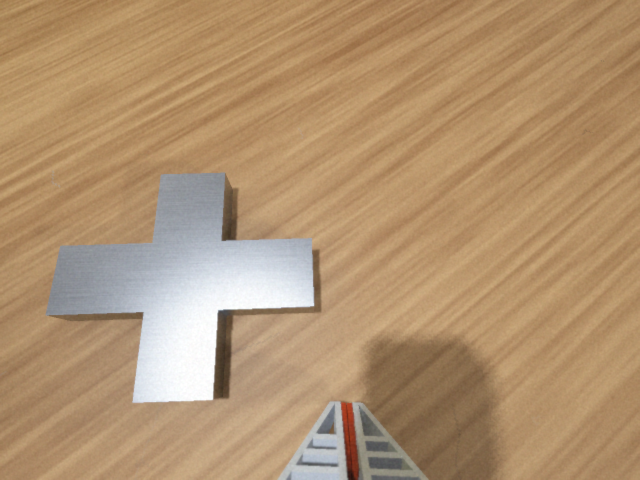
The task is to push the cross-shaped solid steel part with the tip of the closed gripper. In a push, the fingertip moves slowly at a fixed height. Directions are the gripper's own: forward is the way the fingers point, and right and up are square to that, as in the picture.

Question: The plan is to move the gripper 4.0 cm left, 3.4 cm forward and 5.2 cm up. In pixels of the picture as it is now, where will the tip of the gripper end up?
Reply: (240, 225)

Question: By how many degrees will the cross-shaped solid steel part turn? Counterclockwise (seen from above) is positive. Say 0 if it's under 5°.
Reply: 40

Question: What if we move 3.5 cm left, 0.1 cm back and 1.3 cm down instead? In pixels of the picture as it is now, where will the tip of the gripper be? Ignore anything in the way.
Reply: (234, 441)

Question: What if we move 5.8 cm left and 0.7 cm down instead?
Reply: (164, 422)

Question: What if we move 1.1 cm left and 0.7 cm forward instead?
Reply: (310, 395)

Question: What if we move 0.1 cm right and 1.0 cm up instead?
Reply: (351, 382)
